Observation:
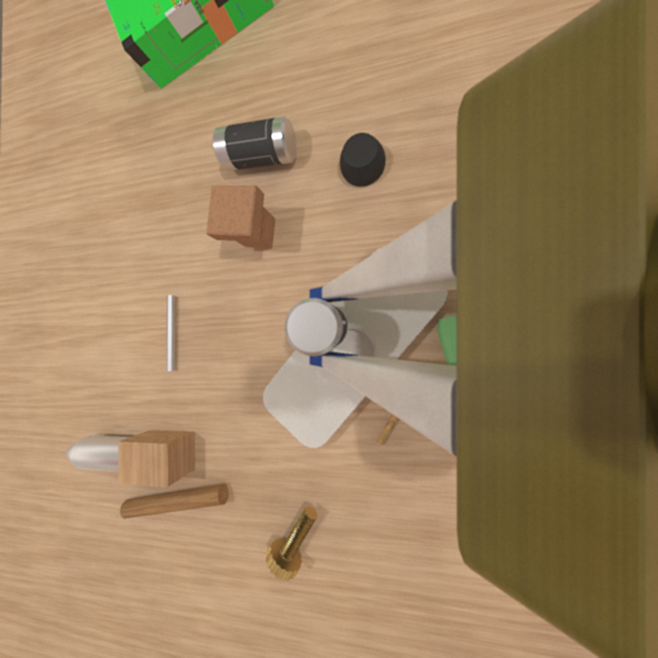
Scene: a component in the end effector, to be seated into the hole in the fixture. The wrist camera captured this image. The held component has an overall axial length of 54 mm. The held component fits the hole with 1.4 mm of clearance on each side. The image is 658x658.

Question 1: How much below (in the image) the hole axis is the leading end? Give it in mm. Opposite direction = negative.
-16.6
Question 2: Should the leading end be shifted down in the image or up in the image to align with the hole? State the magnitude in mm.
down, 16.6 mm
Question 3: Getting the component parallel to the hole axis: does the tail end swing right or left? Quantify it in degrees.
left, 6°
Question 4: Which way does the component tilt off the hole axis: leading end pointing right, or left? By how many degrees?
left, 6°
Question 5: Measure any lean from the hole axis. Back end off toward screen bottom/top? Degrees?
Toward screen bottom, 3°
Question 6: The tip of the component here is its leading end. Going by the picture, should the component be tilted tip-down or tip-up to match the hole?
tip-down
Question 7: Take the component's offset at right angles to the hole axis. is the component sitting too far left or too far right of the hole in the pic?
too far left
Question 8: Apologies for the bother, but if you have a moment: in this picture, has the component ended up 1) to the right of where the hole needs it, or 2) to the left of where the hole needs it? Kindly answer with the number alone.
2
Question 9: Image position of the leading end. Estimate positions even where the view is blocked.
[326, 326]
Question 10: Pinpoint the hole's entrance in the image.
[349, 352]
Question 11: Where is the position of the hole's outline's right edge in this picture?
[373, 352]
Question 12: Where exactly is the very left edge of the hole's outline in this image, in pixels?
[326, 352]
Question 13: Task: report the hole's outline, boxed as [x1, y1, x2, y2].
[326, 328, 373, 376]
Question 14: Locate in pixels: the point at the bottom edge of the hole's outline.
[349, 376]
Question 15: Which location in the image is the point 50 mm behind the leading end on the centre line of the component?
[313, 327]
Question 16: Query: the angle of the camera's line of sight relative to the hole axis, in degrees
9°
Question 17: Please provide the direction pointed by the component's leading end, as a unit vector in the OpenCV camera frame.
[0.14, 0.00, 0.99]
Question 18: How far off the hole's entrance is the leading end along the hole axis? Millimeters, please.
Unclear from nearly end-on: about 0 to 8 mm. A look from the side would help.
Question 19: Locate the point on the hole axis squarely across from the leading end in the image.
[349, 352]
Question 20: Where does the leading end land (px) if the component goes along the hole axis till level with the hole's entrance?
[327, 326]
